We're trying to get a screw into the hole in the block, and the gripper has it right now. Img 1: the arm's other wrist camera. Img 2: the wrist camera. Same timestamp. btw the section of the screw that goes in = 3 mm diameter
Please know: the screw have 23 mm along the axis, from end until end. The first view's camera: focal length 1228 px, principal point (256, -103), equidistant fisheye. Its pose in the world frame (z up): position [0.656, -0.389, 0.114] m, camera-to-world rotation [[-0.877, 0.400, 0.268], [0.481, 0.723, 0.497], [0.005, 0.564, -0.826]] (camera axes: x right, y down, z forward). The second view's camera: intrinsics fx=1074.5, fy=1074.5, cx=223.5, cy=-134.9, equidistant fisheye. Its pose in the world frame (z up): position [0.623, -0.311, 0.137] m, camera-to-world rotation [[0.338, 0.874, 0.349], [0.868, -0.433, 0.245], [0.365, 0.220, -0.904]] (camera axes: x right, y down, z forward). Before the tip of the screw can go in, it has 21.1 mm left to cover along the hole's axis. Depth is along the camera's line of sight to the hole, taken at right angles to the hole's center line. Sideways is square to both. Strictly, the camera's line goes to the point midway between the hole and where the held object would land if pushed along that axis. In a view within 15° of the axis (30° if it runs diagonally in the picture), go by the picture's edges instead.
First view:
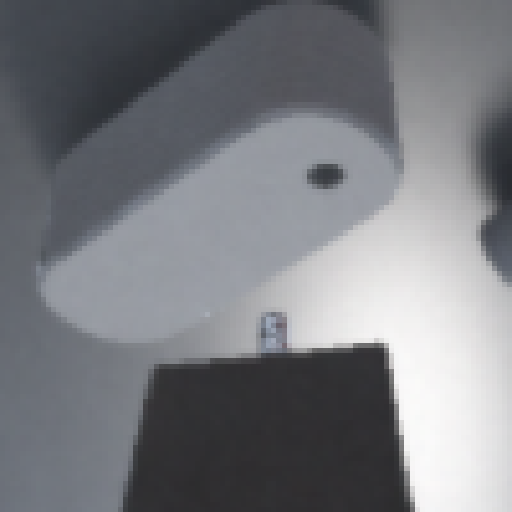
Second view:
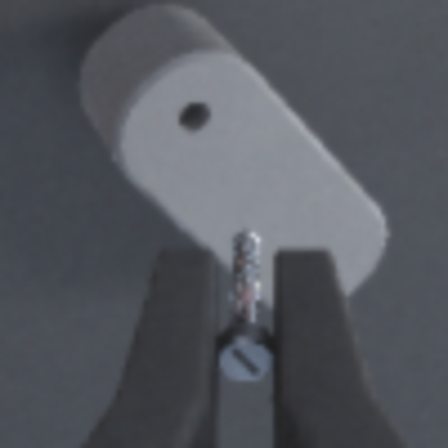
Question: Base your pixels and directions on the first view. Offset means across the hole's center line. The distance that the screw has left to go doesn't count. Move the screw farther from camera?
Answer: Yes
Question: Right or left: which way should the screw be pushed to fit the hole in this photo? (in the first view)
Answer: It should be pushed to the right.
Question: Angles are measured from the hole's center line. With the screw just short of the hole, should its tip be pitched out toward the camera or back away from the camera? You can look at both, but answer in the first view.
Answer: Out toward the camera
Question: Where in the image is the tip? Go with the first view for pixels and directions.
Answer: (273, 322)
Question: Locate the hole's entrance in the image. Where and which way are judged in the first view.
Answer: (325, 175)
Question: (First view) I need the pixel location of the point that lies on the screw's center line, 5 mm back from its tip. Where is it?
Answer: (273, 348)
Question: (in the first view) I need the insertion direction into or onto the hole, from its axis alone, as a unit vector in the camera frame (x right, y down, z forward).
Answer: [0.00, -0.56, 0.83]
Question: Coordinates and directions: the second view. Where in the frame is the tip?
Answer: (245, 241)
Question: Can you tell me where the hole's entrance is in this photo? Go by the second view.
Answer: (194, 117)
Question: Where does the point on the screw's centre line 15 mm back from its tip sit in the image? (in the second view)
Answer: (245, 316)
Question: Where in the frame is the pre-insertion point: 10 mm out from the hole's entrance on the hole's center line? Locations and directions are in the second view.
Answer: (222, 151)
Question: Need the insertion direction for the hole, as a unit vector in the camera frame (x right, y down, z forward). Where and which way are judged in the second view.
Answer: [-0.37, -0.22, 0.90]
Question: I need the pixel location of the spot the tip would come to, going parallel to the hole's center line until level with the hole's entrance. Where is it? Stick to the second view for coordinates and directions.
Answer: (184, 159)
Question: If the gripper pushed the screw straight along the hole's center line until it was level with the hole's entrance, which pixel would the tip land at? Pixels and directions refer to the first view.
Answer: (271, 172)
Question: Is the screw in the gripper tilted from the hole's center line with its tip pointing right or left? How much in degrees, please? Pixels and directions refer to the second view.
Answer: 17.9° right
